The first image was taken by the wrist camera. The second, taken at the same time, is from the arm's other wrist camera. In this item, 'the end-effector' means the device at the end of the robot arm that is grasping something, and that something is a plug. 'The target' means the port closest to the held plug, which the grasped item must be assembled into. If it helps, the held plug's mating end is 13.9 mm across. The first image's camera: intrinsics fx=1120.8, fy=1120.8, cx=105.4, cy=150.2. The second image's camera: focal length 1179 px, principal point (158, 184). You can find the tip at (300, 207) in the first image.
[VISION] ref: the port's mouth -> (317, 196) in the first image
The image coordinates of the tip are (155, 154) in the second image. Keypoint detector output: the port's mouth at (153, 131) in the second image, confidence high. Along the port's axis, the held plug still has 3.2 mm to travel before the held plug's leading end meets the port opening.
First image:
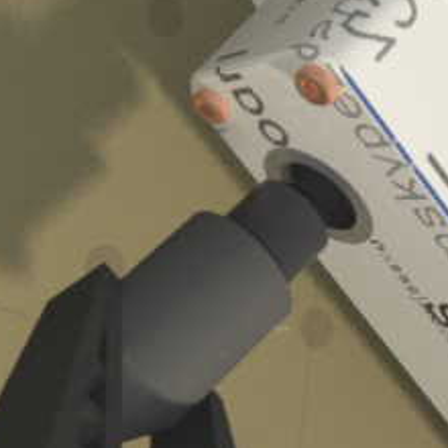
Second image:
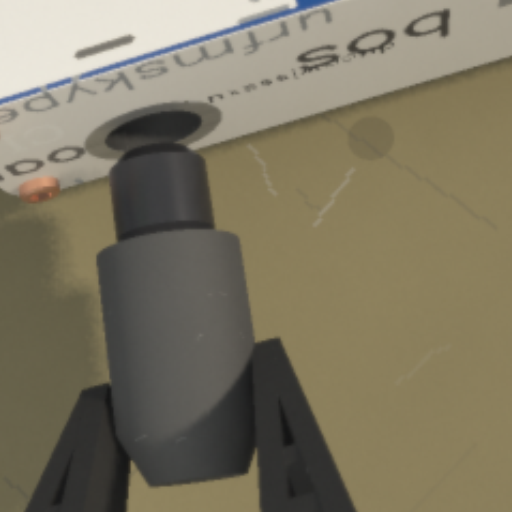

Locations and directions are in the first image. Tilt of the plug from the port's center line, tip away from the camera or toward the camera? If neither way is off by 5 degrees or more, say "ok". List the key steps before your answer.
Tip at (300, 207)
30 mm back along its center line: (164, 334)
If it were straight, that would be at (177, 351)
The difference has a component of 2.5 px toward the camera
At about 2.05 px/mm, that's 2.5 / 2.05 = 1.2 mm
Its rear end leans asin(1.2 / 30) = 2° that way, so its tip points away from the camera
Final answer: ok
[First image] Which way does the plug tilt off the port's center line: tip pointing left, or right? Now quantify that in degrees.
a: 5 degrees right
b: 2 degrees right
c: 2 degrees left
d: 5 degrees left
a
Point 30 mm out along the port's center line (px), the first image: (195, 338)
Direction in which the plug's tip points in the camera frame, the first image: [0.71, -0.58, 0.39]
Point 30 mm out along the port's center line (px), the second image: (203, 334)
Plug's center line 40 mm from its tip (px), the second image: (193, 439)
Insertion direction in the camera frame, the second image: [-0.22, -0.92, 0.31]
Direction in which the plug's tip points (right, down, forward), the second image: [-0.13, -0.95, 0.29]
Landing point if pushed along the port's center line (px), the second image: (150, 134)
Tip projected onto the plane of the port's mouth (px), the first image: (313, 193)
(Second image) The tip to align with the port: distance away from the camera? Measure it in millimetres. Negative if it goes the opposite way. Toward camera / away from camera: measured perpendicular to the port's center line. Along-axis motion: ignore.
-0.6
